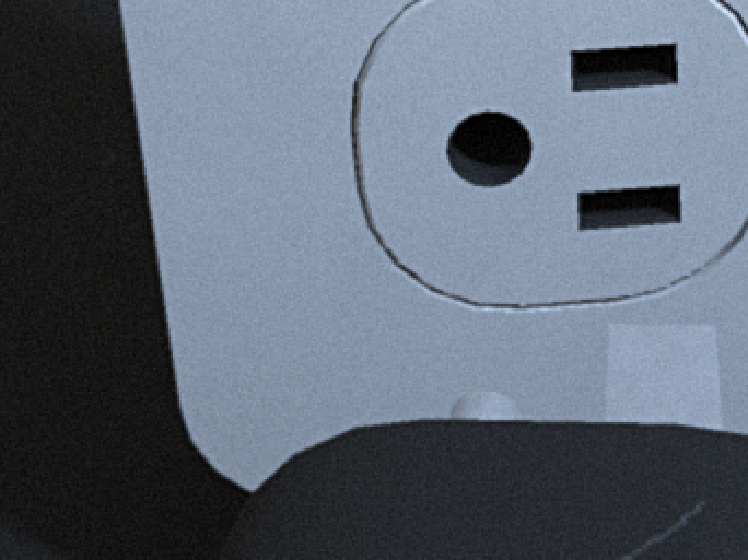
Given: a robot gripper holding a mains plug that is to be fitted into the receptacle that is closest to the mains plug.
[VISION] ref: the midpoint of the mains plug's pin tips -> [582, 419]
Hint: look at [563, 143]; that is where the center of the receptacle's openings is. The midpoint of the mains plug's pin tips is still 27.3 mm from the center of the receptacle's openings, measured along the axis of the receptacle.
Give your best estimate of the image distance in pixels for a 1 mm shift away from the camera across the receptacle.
11.0

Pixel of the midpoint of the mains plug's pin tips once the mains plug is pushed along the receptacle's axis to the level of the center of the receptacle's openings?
[548, 173]

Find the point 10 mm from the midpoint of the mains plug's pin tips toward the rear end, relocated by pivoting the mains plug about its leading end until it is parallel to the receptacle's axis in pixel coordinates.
[600, 551]

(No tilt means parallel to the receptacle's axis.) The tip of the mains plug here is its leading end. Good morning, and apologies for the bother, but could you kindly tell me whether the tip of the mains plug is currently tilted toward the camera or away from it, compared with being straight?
Away

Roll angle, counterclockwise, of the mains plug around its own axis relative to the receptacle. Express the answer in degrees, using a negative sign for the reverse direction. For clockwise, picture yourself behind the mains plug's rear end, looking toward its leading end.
0

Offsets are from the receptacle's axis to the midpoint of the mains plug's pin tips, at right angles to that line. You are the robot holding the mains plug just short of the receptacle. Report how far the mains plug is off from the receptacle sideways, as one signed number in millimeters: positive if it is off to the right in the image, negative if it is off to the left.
-2 mm

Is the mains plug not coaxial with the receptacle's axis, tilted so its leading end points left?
No

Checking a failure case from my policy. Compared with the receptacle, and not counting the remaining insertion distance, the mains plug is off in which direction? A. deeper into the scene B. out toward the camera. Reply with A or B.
A

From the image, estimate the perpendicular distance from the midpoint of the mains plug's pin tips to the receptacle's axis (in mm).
3 mm
